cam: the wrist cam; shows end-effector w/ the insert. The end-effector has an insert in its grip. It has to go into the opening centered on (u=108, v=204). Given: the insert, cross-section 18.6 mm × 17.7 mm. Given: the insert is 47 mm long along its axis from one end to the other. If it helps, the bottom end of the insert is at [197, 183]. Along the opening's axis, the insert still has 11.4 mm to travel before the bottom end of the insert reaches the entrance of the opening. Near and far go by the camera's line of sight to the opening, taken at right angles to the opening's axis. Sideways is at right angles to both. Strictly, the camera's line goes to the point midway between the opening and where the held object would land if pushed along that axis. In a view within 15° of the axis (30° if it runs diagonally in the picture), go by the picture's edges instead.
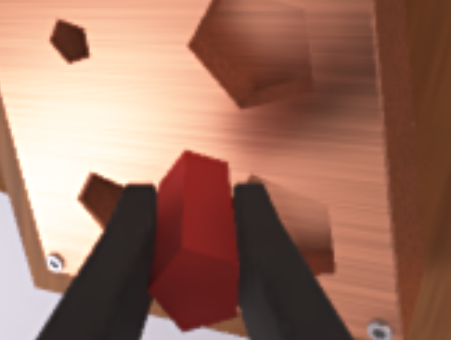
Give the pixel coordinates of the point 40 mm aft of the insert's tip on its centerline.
[197, 271]
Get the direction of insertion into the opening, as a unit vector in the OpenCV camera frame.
[0.44, -0.36, 0.82]
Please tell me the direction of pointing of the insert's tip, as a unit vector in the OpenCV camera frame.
[0.00, -0.22, 0.98]
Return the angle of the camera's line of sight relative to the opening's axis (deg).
49.5°
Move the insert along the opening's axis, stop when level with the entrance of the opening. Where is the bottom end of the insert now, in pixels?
[215, 159]
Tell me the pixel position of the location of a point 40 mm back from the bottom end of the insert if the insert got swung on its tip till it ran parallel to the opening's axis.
[114, 288]
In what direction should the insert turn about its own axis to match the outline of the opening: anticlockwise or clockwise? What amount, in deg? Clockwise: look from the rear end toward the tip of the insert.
anticlockwise, 7.7°
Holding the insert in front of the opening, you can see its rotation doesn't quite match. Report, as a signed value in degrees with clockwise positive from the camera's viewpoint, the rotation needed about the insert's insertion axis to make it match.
-7.7 degrees
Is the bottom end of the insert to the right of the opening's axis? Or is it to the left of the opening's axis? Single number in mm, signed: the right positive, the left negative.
15
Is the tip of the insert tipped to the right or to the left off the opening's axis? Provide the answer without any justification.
left
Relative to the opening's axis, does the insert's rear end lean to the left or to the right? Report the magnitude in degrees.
right, 14.7°
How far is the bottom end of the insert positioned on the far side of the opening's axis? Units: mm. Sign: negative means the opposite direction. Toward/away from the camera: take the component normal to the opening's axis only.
-42
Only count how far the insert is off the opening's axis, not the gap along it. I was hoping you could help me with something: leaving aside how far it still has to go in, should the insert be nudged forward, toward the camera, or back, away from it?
back
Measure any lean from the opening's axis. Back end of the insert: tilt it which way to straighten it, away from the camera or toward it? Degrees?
Away from the camera, 24.1°
